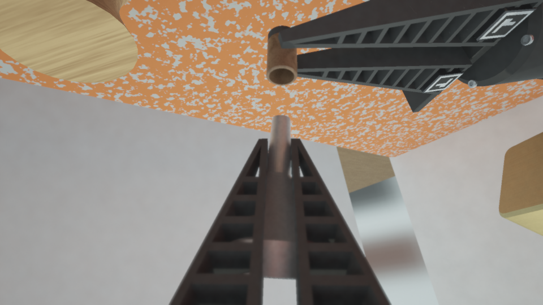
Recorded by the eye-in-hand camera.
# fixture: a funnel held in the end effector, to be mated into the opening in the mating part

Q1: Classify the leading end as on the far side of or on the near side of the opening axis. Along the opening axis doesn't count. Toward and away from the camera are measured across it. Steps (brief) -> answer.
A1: Leading end at [281, 119], opening at [281, 76]
Gap along the axis ≈ 19.2 mm
Pushed straight in, it lands at [281, 84]
Its miss has a component of 7.7 px to the far side
Scale that way ≈ 1.37 px/mm
Offset = 7.7 / 1.37 = 5.6 mm
So: Far side
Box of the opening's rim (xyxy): [269, 68, 294, 84]
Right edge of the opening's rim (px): [294, 76]
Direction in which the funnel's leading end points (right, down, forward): [0.06, -0.91, 0.41]
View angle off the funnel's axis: 59°
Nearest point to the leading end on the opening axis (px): [281, 113]
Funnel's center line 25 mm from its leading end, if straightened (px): [280, 172]
